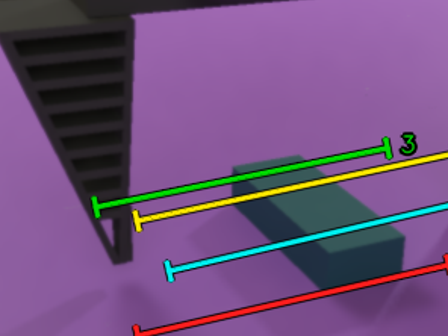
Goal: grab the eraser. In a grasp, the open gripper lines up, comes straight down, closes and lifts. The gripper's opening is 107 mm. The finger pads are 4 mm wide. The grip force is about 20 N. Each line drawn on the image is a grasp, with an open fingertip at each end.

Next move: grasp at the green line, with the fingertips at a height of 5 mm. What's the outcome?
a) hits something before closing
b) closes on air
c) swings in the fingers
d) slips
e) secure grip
b
